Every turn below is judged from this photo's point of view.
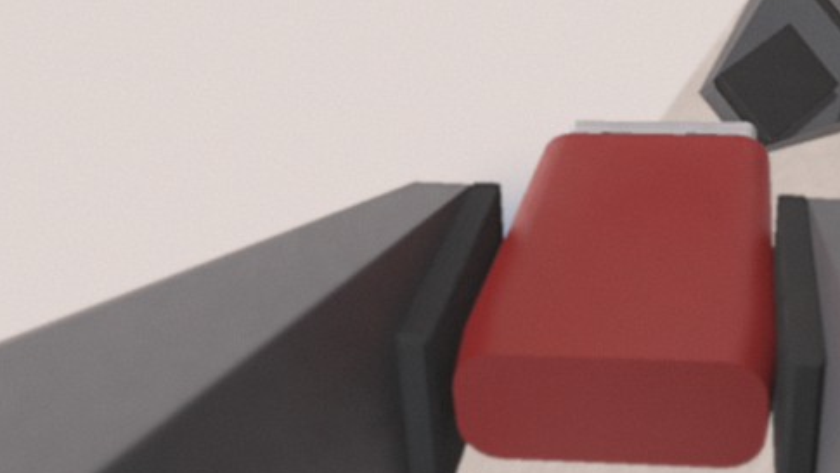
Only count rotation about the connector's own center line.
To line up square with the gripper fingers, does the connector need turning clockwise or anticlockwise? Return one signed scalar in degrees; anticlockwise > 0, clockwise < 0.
-2

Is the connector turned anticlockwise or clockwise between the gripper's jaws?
Anticlockwise
